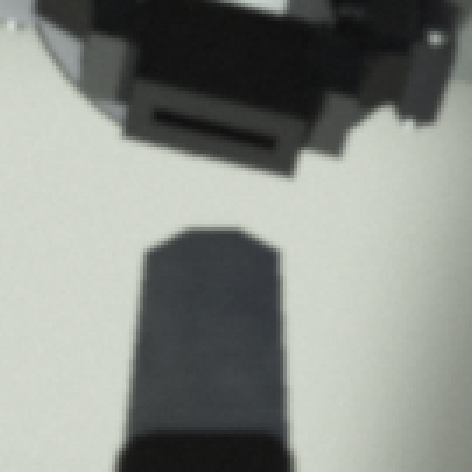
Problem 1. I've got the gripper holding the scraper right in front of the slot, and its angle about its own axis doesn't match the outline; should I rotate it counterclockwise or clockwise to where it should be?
Rotate it 14.0° clockwise.
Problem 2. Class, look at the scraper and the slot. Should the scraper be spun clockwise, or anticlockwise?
clockwise
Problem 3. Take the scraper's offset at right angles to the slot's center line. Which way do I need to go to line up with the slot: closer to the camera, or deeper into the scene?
Closer to the camera.
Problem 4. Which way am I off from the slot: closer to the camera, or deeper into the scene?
Deeper into the scene.
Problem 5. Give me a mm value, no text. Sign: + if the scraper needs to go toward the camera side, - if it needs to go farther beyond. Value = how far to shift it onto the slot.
2.5
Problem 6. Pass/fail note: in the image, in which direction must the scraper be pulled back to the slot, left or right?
Left
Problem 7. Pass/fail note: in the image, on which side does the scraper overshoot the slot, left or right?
Right
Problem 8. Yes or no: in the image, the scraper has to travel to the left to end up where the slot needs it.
Yes
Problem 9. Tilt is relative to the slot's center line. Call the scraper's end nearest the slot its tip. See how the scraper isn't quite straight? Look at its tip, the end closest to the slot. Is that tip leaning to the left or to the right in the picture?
Left
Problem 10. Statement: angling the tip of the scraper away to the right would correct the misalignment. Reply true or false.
true
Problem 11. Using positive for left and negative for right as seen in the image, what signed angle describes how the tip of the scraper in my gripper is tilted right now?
1.6°
